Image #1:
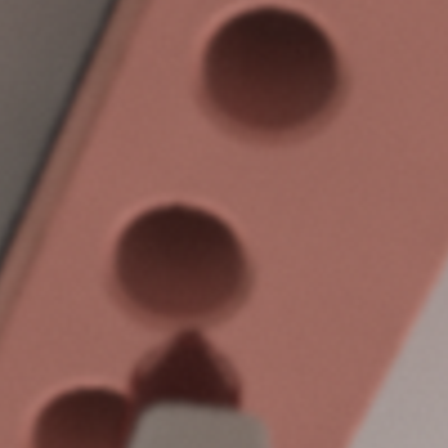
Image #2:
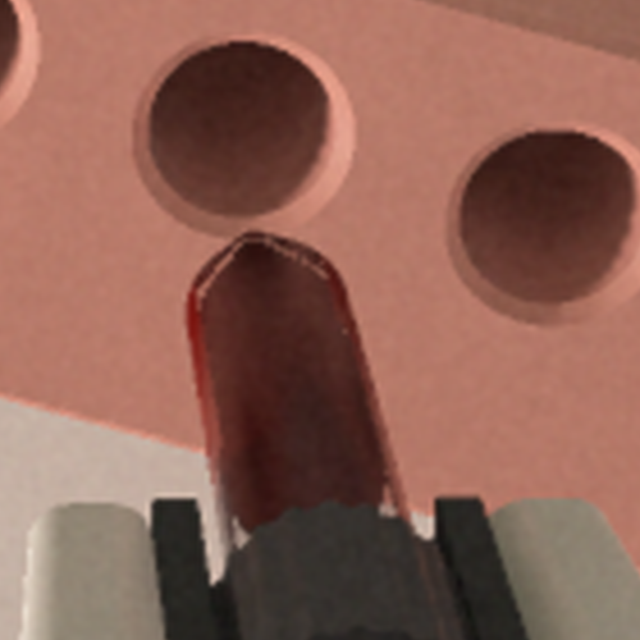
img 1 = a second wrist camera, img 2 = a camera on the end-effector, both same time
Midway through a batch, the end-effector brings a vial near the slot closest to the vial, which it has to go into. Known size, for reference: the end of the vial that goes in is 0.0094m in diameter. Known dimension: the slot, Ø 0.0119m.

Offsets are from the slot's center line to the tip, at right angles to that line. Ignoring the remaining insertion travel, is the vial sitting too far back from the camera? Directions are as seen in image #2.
Yes.

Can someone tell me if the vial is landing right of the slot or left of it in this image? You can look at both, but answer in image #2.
It's landing left of it.
